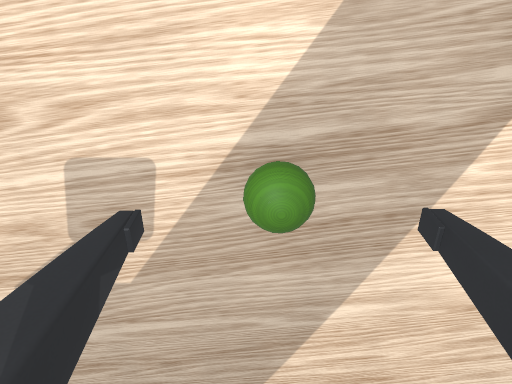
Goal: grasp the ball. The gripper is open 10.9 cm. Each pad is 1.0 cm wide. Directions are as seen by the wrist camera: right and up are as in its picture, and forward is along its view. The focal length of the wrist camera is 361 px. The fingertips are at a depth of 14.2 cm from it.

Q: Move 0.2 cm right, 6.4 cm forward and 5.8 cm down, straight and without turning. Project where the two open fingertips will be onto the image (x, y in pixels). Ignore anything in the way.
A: (180, 313) and (371, 312)

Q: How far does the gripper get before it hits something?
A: All the way

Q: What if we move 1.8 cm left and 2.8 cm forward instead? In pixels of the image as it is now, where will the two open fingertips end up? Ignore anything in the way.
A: (123, 215) and (355, 214)

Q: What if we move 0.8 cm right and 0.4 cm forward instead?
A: (165, 219) and (435, 217)
